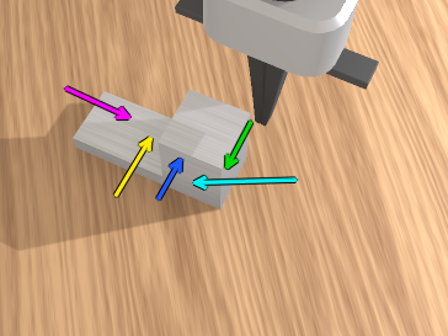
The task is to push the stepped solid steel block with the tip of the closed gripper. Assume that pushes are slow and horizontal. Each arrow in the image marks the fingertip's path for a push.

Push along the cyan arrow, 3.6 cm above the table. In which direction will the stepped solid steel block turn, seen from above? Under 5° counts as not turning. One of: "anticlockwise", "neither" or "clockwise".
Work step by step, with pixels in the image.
The push goes from (295, 179) to (195, 182).
In the image, it goes mostly left.
The center of mass is at (184, 147). Projected to the push's height, it's at (184, 136).
The push's line passes below the center of mass.
Pushing left, below the center of mass, turns it clockwise.
Answer: clockwise
